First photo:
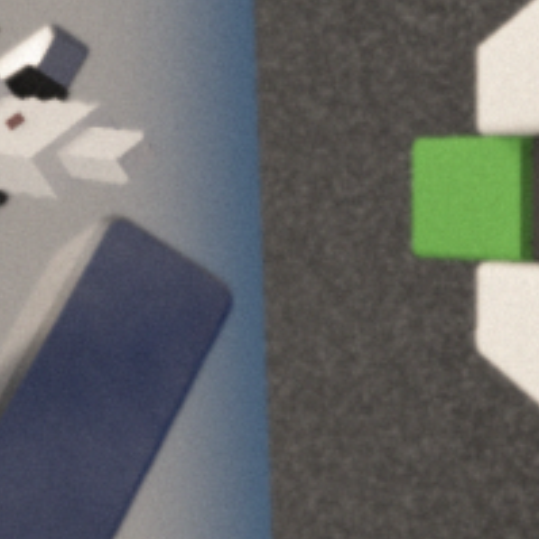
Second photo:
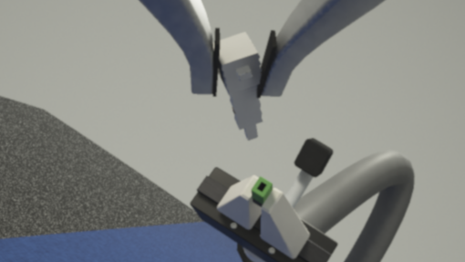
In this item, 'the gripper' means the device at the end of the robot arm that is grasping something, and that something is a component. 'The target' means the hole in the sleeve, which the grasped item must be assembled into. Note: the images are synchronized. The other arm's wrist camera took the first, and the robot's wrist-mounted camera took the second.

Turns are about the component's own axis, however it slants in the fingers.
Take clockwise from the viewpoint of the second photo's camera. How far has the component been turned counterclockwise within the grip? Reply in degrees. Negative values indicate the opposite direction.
18
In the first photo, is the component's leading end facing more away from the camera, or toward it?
toward
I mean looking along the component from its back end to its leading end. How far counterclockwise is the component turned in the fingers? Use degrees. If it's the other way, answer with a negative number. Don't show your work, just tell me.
18
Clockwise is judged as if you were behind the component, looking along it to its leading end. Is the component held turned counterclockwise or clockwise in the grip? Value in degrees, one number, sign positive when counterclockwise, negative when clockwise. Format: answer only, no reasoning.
18
